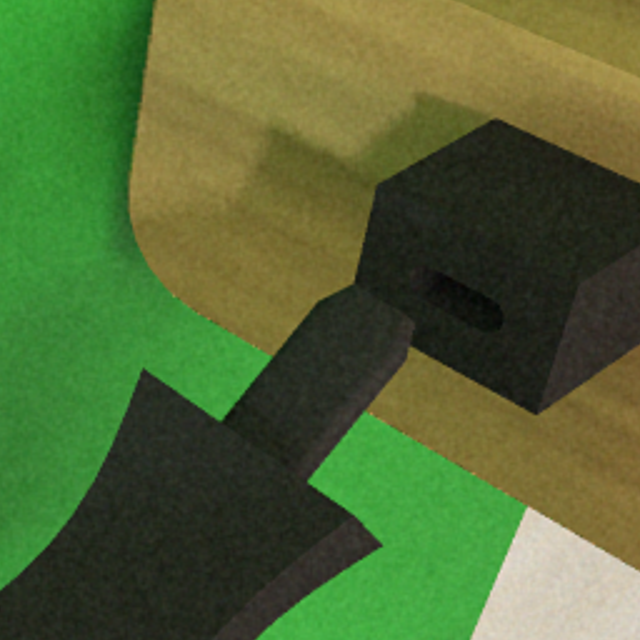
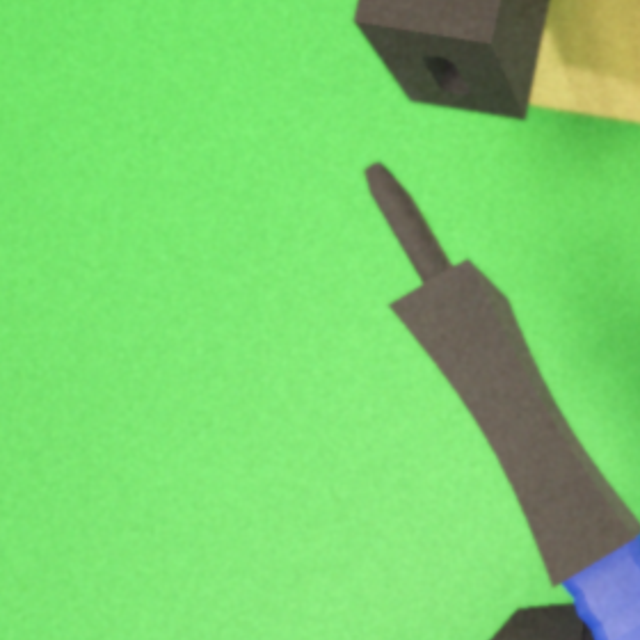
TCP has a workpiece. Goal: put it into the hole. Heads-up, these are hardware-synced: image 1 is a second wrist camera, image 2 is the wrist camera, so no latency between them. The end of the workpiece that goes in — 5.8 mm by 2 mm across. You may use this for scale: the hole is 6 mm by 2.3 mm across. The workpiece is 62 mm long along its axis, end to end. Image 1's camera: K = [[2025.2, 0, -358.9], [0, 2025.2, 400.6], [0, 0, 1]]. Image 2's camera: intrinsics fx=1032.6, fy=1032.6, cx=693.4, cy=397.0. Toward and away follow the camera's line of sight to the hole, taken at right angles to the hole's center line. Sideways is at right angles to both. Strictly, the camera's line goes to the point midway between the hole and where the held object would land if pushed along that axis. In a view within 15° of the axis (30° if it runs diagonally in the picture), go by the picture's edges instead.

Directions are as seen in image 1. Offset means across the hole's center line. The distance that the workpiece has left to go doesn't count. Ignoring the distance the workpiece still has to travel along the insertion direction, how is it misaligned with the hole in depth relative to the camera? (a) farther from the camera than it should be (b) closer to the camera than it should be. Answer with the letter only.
b
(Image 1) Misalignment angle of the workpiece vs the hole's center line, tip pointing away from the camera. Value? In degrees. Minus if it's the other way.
-37
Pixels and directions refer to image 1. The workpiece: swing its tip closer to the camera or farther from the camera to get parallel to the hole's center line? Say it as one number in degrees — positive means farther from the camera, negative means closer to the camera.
37
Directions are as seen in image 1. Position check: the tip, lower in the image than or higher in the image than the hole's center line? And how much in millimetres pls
1.8 mm higher
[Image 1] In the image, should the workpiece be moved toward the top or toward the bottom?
Bottom
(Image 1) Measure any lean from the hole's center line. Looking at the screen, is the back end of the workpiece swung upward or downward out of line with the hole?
downward
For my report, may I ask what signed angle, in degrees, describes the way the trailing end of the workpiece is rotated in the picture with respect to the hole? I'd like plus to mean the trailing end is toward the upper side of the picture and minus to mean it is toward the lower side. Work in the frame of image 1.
-19°
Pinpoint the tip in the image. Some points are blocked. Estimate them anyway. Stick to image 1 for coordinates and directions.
(383, 303)
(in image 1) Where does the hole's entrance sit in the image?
(455, 298)
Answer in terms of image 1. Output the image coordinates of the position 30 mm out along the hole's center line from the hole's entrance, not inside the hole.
(89, 527)
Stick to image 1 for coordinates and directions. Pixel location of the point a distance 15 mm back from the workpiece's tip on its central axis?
(205, 522)
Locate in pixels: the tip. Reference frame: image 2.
(378, 173)
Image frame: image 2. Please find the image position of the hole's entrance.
(446, 75)
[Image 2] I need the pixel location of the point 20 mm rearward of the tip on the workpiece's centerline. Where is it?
(526, 423)
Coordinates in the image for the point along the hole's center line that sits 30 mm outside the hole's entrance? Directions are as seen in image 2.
(356, 504)
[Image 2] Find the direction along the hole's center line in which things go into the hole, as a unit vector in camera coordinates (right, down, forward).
[0.17, -0.98, 0.12]
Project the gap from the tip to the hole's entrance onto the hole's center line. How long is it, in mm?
7.6 mm
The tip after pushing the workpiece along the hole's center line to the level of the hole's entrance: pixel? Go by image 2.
(401, 68)
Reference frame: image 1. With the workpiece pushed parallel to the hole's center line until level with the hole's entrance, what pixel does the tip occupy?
(468, 251)
